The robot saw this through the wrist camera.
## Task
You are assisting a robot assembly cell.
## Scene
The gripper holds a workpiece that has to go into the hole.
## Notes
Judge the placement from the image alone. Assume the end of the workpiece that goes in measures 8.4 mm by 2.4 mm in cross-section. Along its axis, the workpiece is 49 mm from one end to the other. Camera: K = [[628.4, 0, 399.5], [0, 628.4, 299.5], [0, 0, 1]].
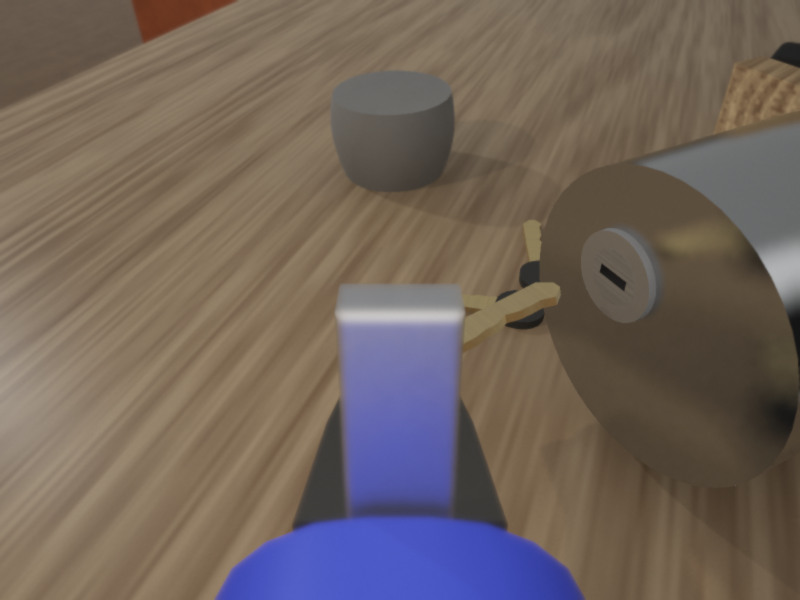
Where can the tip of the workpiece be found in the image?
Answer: (557, 288)
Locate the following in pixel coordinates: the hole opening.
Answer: (612, 277)
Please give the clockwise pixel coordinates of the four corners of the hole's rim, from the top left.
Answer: (601, 263), (626, 282), (624, 291), (599, 272)
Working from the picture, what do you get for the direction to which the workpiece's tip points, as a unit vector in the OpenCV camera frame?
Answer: [0.88, -0.42, 0.23]
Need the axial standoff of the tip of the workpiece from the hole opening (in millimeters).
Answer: 14 mm
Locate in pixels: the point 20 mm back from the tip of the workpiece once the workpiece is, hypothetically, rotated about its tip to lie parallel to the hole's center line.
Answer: (485, 314)
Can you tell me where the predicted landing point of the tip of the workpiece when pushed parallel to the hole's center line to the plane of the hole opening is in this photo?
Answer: (605, 271)
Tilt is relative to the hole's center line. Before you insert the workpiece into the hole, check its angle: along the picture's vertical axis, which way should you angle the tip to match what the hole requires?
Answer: Down
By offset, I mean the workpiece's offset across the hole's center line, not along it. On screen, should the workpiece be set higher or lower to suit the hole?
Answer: lower
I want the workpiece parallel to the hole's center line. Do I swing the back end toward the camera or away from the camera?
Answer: Toward
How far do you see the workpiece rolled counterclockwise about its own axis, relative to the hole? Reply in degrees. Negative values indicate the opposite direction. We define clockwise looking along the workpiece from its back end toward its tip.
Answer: 9
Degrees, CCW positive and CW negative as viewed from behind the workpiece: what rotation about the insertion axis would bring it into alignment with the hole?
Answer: -9°
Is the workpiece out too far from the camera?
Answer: Yes
